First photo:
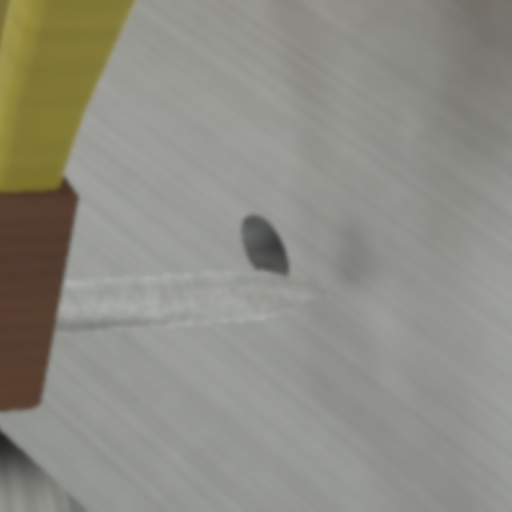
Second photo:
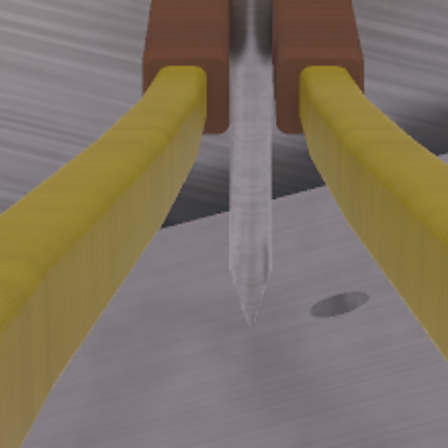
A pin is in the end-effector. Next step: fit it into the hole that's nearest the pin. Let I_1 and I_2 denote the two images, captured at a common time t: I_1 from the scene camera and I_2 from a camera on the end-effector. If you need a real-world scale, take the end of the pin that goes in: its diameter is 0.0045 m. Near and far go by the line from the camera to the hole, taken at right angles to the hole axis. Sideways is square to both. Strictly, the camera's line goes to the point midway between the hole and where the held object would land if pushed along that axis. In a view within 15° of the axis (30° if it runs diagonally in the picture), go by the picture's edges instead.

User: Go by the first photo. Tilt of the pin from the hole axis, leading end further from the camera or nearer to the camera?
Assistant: Nearer
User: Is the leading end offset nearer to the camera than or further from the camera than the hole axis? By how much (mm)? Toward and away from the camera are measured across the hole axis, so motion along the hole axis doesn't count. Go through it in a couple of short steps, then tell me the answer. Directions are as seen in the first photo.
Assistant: The first photo: leading end at (326, 290), hole at (264, 249)
The second photo: leading end at (250, 324), hole at (338, 304)
Let g be the gap along the axis, d the offset away from the first photo's camera, and s the offset downward in the first photo
s ≈ 5.9 mm
In the first photo it looks -3.5 mm out along the axis: 0.87 g + 0.5 d - 0.01 s = -3.5
In the second photo it looks -10.3 mm across the axis (right is positive): 0.74 d - 0.67 s = -10.3
Solving: g = 1.0 mm, d = -8.6 mm
=> 8.6 mm nearer
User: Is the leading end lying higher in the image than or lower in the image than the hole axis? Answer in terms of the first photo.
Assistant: Lower
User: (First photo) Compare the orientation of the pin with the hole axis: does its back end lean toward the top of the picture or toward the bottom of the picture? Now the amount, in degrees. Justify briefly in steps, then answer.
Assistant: Leading end at (326, 290)
20 mm back along its center line: (128, 303)
If it were straight, that would be at (153, 376)
The difference has a component of 76.8 px toward the top of the picture
At about 11.29 px/mm, that's 76.8 / 11.29 = 6.8 mm
Its back end leans asin(6.8 / 20) = 20° that way, so its leading end points toward the bottom of the picture
=> 20 degrees up
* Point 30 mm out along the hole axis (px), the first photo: (6, 375)
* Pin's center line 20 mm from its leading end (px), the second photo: (250, 162)
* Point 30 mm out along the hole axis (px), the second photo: (270, 52)
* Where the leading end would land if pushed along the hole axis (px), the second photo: (252, 332)
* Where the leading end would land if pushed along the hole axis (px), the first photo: (334, 286)
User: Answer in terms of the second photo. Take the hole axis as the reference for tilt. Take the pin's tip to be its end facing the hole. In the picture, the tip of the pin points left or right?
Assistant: left
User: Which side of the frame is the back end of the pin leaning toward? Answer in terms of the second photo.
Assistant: Right
